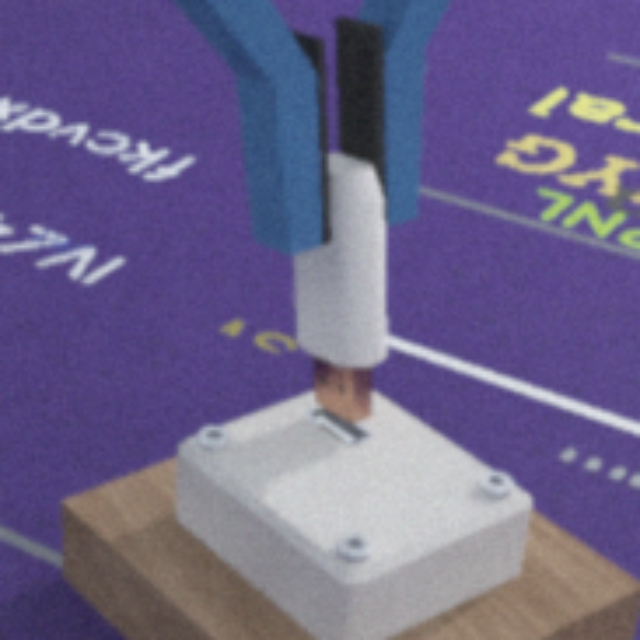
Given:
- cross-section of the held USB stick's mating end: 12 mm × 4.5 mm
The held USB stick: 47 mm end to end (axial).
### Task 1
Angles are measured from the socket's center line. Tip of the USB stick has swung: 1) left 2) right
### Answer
2
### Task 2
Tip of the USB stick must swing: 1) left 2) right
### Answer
1
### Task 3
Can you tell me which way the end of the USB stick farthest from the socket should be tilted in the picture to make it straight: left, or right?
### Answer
Right
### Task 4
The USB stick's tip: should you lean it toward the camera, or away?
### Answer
away
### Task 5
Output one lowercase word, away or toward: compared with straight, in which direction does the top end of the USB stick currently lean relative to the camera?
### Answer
away
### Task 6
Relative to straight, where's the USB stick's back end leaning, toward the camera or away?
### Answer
It's leaning away from the camera.
